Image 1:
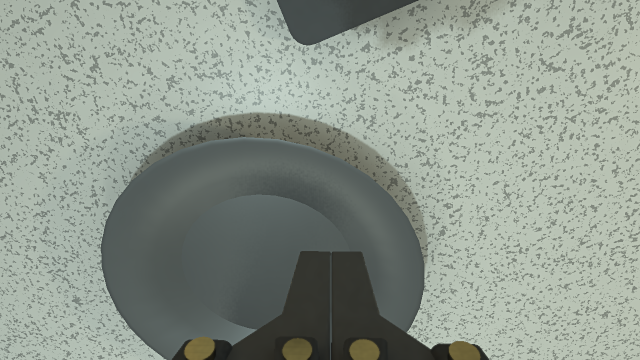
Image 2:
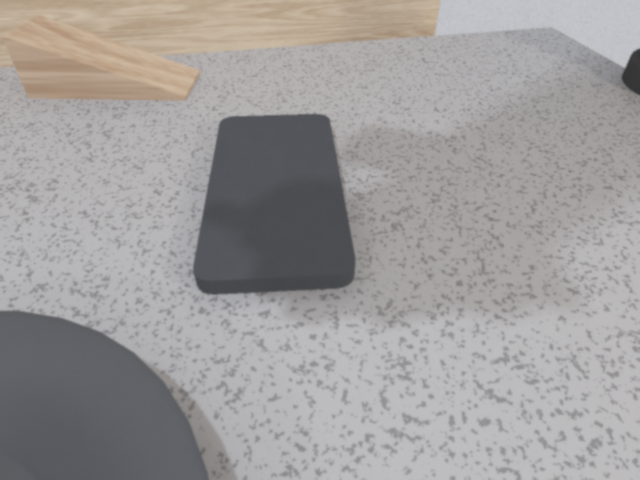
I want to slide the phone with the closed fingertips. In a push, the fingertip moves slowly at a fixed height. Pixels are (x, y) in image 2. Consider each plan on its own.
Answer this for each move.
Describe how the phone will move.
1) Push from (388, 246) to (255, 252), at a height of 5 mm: It slides, and turns clockwise by about 30° (seen from above).
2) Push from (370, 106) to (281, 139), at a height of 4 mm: It slides, and turns counterclockwise by about 20° (seen from above).
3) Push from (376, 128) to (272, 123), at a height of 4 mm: It slides, and turns counterclockwise by about 25° (seen from above).
